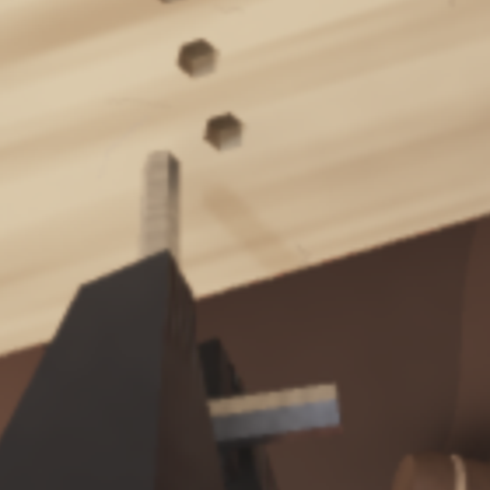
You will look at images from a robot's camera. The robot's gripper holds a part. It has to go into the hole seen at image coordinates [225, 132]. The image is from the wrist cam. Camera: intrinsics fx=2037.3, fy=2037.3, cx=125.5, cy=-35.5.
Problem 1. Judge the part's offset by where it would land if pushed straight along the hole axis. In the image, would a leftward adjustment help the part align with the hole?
No

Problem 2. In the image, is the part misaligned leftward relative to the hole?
Yes

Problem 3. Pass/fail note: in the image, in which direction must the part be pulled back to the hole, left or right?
Right

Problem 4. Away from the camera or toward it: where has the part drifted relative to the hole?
Away from it
